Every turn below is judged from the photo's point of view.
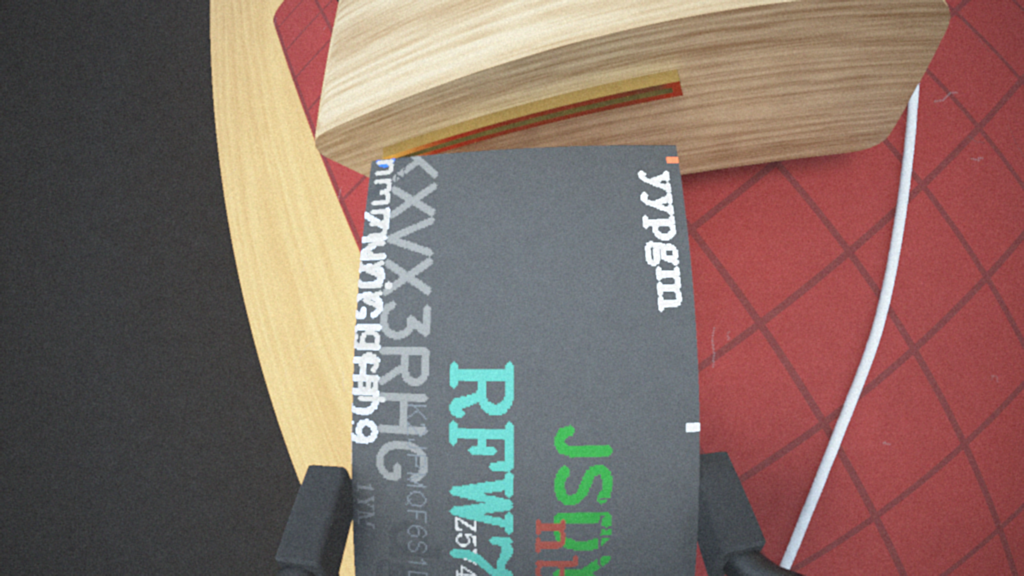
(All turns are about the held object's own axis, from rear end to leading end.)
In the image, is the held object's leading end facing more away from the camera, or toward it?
away
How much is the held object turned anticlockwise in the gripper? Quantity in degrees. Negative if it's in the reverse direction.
+6
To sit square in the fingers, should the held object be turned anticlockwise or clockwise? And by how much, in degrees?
6 deg clockwise
